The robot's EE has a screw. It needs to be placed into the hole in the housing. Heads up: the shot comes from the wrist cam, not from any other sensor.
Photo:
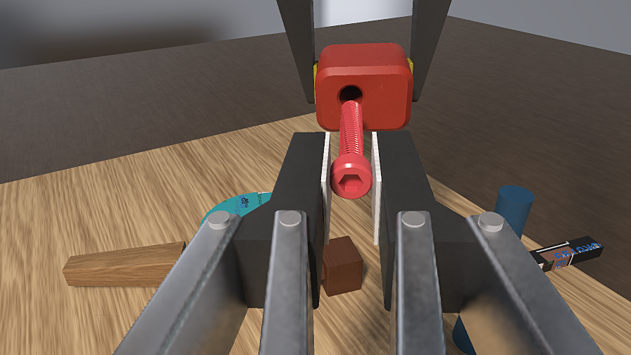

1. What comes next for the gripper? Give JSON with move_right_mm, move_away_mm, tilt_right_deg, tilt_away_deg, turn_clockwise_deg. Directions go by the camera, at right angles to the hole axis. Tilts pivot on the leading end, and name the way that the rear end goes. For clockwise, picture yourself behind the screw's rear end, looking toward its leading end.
{"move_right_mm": -0.1, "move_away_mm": -0.1, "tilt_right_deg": 0, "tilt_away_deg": 0, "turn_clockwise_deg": 0}

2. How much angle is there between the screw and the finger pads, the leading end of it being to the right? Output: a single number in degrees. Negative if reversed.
0
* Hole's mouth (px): x=351, y=98
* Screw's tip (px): x=351, y=109
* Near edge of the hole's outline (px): x=351, y=86
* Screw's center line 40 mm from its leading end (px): x=351, y=165
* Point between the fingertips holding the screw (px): x=351, y=162
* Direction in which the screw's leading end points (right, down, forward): [0.07, -0.56, 0.82]
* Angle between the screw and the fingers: 0°
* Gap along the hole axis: 10.5 mm
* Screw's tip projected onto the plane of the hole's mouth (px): x=351, y=98
